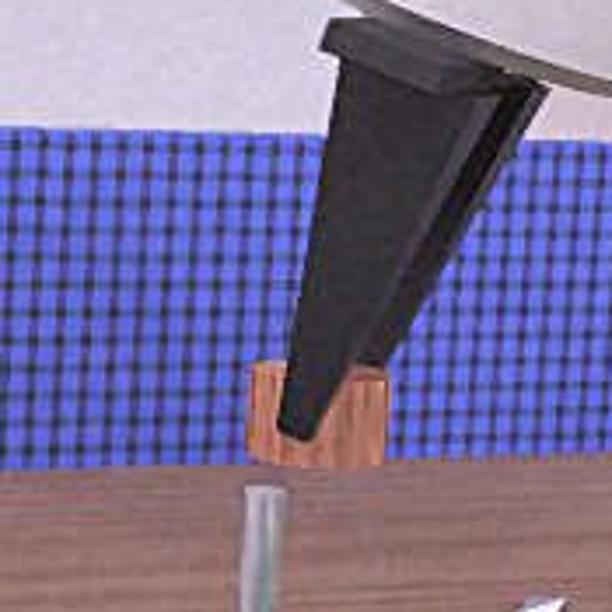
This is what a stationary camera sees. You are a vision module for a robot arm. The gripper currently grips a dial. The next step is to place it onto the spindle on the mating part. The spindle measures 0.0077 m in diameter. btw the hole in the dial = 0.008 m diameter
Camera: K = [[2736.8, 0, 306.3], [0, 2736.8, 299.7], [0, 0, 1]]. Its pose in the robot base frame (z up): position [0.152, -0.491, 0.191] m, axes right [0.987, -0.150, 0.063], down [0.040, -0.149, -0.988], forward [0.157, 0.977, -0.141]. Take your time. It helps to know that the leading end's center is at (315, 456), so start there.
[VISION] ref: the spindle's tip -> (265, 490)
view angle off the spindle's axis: 78°
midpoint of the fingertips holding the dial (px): (315, 425)
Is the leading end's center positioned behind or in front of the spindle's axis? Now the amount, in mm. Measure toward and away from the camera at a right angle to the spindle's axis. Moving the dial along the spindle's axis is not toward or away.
Unclear from this view: somewhere between 9.0 mm behind and 23.0 mm behind. I'd look again from closer, or from another side.
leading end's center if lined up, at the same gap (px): (266, 465)
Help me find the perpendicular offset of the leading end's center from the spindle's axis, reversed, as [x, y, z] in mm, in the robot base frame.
[-10.6, -9.5, 0.0]
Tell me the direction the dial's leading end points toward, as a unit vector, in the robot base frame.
[-0.01, -0.01, -1.00]
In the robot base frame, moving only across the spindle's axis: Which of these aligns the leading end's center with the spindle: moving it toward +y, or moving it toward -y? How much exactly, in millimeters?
Can't tell exactly from this view: somewhere between 14.0 mm -y and 3.0 mm -y. A closer look or another angle would help.
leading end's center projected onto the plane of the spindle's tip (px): (313, 481)
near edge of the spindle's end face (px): (264, 495)
